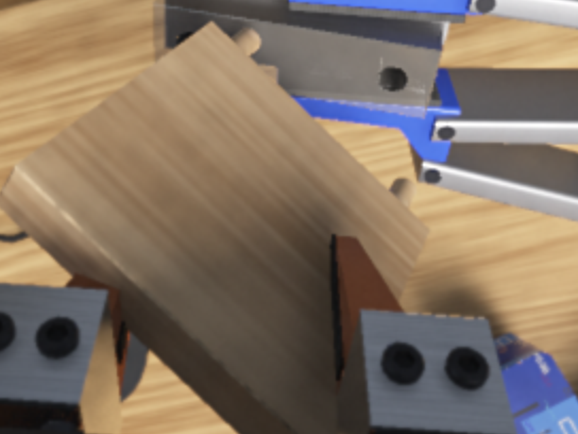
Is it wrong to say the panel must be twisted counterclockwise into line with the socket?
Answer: No
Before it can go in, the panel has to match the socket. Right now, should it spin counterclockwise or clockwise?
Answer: counterclockwise
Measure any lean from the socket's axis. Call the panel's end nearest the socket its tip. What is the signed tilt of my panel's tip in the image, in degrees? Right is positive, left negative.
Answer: 15°
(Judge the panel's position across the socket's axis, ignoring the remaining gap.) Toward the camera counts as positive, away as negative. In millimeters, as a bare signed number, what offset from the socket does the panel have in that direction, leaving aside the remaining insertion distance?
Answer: -4
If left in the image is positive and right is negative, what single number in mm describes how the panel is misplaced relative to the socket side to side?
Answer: -12 mm
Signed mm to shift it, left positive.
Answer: 12 mm
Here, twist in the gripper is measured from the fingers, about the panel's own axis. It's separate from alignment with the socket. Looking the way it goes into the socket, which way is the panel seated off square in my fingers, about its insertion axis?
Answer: Clockwise
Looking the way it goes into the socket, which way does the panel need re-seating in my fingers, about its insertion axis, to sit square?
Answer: Counterclockwise
